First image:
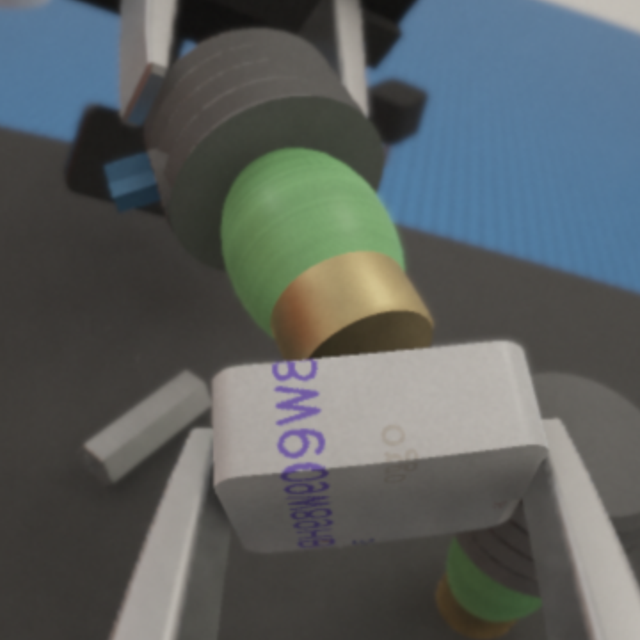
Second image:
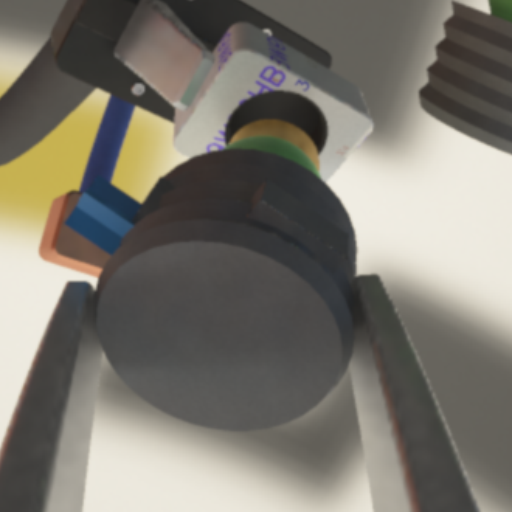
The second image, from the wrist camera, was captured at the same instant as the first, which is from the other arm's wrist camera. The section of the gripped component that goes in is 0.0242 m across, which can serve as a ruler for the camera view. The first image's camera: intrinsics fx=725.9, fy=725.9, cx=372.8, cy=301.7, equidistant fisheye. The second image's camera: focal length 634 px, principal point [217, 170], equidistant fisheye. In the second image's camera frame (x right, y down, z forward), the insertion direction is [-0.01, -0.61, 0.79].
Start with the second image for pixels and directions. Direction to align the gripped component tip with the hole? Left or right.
Right
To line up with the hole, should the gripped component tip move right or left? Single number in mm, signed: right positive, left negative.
1.9
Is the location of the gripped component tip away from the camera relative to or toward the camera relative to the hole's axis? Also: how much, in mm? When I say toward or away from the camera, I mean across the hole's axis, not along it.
Away, 2.7 mm
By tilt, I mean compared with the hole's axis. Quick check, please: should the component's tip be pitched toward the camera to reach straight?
Yes
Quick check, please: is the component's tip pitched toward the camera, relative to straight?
No
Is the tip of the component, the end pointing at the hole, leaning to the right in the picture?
Yes
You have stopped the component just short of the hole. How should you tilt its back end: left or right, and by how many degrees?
Right, 10°
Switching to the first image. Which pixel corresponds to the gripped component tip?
[367, 359]
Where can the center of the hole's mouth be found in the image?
[371, 413]
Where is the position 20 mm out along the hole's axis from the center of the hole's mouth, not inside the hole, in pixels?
[356, 308]
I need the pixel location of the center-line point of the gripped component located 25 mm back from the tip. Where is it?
[311, 251]
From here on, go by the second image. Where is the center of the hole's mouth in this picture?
[276, 135]
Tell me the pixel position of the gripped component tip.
[272, 161]
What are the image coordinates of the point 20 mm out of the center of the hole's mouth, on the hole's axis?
[283, 182]
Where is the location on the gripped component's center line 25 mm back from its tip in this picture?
[258, 209]
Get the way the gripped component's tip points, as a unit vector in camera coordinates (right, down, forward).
[0.20, -0.43, 0.88]
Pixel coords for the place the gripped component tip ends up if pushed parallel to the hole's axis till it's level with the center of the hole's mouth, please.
[270, 144]
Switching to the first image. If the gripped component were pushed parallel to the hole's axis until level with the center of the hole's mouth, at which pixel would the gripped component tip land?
[373, 403]
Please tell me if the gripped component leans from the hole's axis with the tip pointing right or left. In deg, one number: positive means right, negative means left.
17
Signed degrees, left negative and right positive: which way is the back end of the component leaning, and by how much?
-17°
